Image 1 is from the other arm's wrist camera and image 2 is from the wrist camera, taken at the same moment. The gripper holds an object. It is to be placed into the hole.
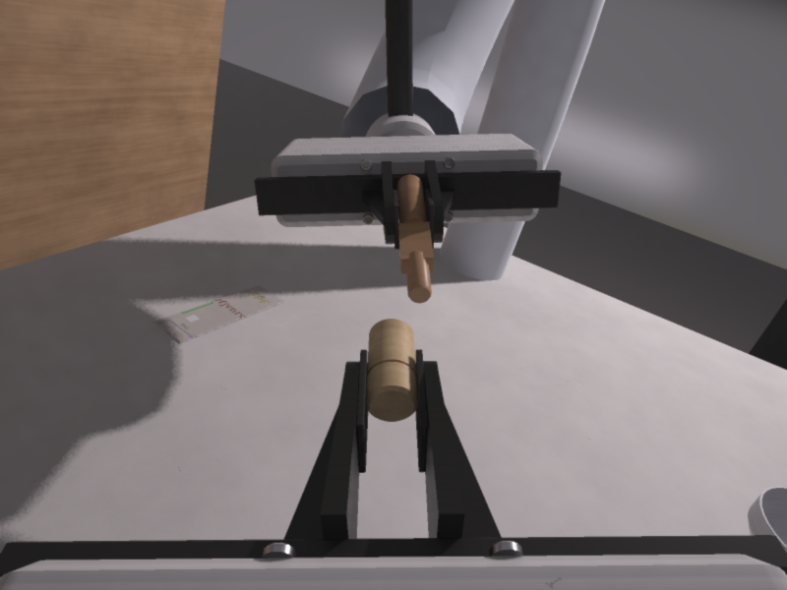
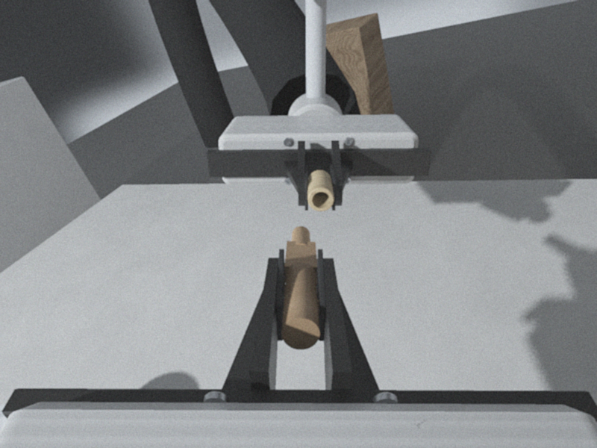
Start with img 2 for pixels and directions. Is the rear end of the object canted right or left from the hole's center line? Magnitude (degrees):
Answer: 1 deg right
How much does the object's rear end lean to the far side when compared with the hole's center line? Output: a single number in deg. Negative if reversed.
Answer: -5
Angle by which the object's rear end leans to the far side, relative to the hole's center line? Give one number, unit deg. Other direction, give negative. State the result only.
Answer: -5
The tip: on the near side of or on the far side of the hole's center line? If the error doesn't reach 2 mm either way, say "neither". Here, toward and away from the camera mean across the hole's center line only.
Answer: Far side
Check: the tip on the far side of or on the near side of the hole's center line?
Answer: Far side
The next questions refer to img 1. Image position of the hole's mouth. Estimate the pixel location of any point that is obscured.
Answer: (391, 335)
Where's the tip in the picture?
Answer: (419, 295)
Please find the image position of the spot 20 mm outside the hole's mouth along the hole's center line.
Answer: (391, 289)
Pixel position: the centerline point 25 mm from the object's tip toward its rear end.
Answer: (415, 245)
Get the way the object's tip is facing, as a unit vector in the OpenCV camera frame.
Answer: [0.02, 0.65, -0.76]
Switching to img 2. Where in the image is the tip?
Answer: (300, 233)
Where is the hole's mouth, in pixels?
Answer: (320, 200)
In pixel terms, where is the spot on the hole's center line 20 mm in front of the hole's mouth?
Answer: (322, 220)
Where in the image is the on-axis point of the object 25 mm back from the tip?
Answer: (300, 262)
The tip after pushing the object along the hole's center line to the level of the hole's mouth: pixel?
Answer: (301, 209)
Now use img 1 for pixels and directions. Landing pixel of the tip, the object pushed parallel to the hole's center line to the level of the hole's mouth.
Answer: (424, 347)
